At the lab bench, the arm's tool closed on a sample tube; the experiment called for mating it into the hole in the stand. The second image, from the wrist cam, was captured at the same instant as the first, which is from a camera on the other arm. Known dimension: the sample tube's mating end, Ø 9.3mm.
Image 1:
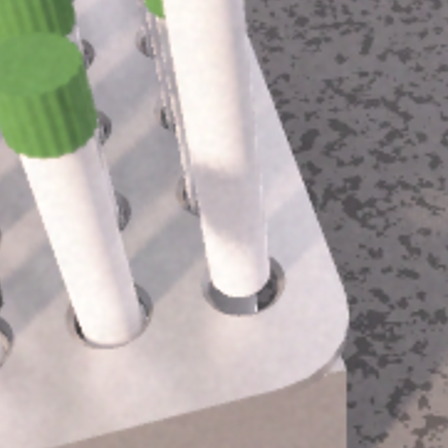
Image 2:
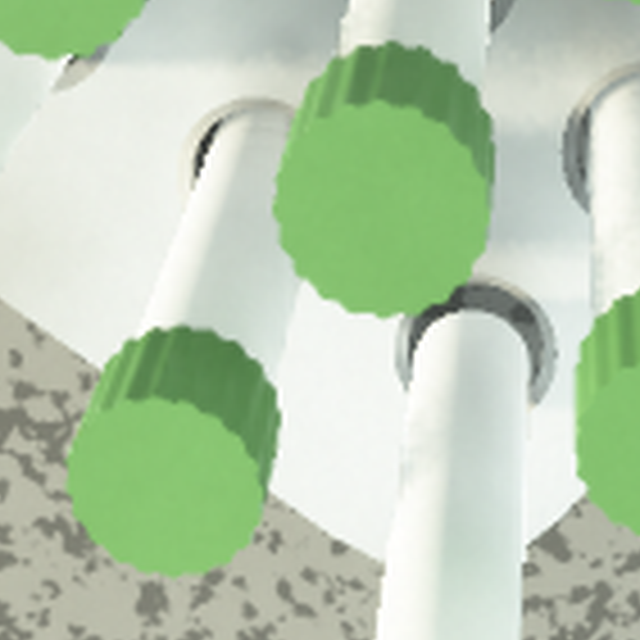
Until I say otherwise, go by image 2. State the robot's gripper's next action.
It's lined up and straight, so guide it straight in.
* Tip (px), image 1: [240, 275]
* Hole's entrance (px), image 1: [243, 282]
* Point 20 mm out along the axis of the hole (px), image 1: [231, 196]
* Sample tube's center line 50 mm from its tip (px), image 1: [205, 15]
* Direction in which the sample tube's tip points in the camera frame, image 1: [-0.01, 0.63, 0.78]
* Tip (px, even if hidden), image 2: [473, 361]
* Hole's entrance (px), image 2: [475, 354]
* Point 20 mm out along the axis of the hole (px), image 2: [466, 469]
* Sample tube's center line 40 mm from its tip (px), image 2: [450, 620]
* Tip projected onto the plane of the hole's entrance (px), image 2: [473, 352]
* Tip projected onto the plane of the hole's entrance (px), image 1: [241, 282]
